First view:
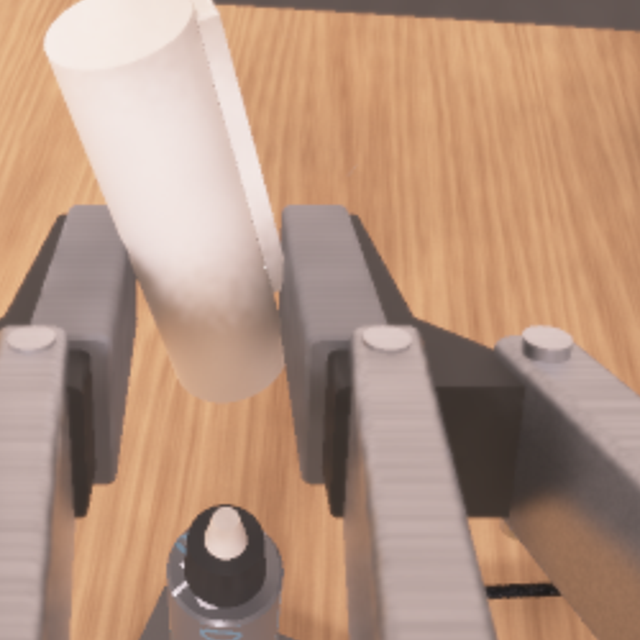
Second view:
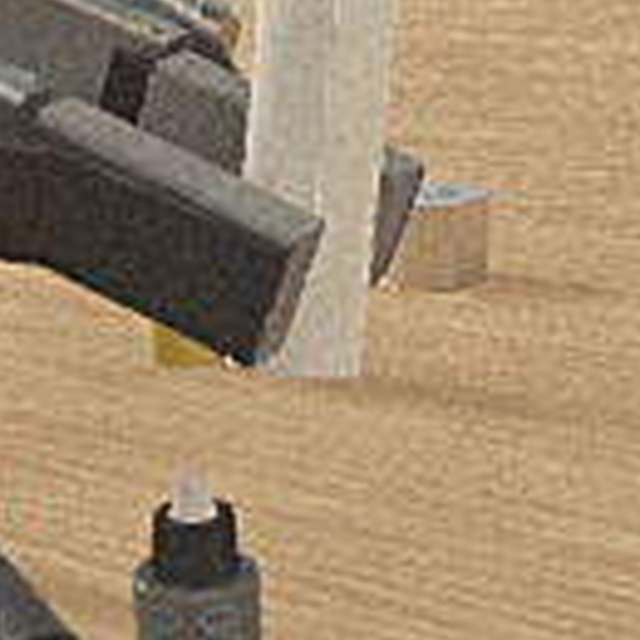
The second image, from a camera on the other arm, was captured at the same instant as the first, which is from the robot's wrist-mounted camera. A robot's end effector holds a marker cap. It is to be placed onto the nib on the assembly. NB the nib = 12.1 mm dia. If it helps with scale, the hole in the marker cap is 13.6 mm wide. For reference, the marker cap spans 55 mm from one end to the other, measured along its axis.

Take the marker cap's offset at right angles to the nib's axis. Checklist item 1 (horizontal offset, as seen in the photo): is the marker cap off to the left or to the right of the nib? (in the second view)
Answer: Right

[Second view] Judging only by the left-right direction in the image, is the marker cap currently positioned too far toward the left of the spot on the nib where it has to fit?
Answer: No

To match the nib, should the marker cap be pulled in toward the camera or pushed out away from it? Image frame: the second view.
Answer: Pushed out

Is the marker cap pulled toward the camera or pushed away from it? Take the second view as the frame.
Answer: pulled

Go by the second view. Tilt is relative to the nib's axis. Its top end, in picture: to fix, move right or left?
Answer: left

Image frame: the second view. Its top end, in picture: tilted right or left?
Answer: right

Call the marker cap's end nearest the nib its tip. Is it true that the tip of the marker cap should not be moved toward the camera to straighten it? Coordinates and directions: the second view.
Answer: Yes

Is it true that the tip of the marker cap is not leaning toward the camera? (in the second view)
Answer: No

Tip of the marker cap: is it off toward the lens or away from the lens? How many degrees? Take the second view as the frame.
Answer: Toward the lens, 11.3°
